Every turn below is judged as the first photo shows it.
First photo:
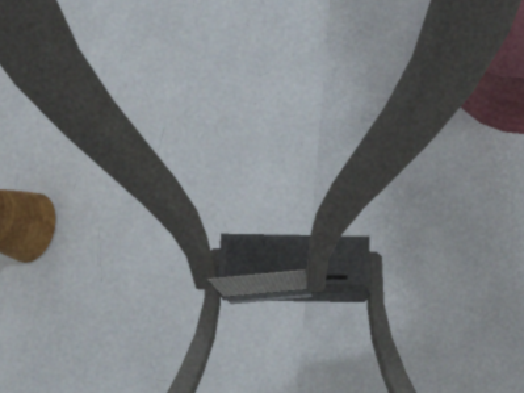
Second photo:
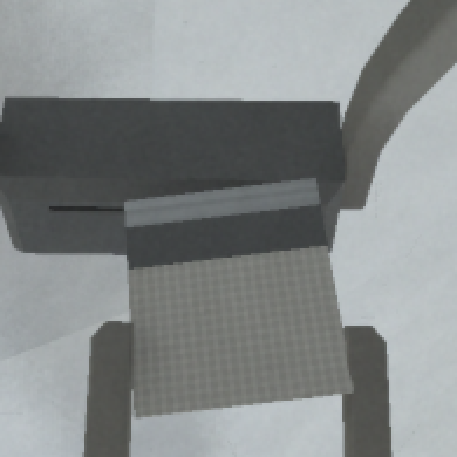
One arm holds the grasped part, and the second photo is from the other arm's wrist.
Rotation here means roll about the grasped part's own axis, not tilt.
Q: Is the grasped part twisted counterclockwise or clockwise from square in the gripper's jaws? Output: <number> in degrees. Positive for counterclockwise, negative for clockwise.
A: 4.9
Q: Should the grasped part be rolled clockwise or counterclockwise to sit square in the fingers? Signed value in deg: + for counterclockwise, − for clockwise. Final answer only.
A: -4.9
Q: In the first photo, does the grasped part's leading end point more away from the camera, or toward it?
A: Away
